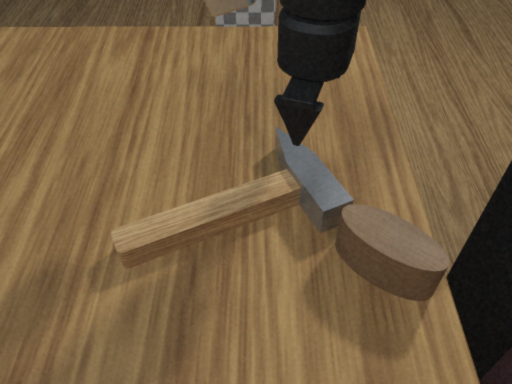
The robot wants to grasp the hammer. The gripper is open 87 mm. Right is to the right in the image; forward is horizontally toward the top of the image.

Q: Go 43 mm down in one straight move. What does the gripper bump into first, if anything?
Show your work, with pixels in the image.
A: Path of the gripper's tip: (311, 109) to (307, 148)
Height above the table: 86 mm to 43 mm
Nothing is in the way.
Answer: Nothing
